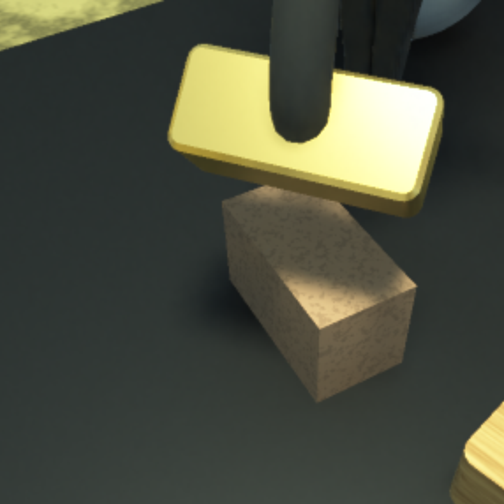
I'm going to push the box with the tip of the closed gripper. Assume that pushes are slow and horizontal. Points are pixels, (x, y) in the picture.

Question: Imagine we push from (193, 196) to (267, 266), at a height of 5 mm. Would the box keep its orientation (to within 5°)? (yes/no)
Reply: yes
